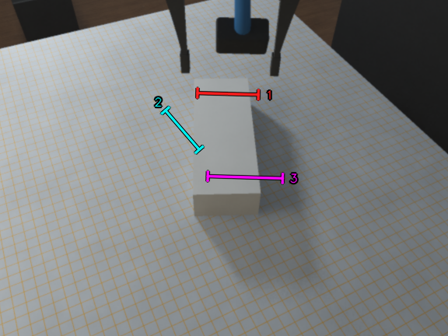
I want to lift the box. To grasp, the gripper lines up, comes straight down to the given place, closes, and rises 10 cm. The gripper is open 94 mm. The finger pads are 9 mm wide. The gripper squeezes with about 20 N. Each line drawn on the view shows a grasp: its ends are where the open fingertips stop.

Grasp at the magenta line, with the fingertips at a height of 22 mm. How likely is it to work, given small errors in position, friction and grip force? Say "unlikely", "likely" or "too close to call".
unlikely
